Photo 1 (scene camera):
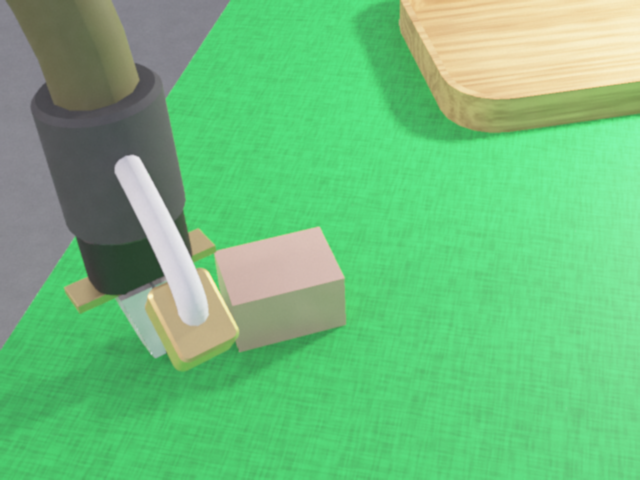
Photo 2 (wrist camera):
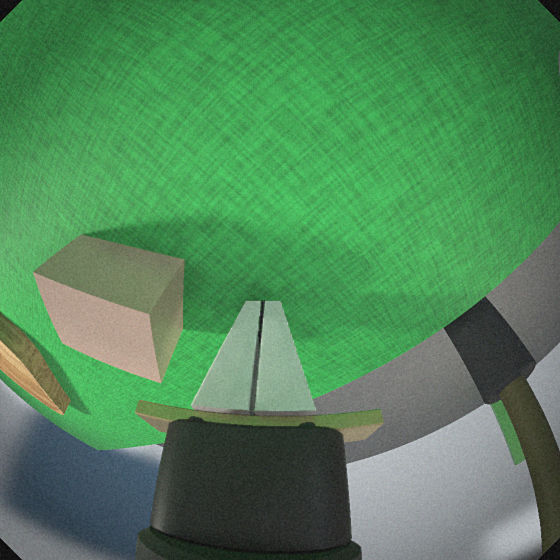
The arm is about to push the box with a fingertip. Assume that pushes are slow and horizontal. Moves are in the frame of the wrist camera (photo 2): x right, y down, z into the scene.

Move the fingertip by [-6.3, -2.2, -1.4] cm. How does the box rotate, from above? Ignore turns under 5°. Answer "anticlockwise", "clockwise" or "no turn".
anticlockwise

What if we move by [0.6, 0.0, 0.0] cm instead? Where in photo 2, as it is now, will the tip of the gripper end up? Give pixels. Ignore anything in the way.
[276, 313]

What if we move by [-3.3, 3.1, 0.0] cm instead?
[204, 367]
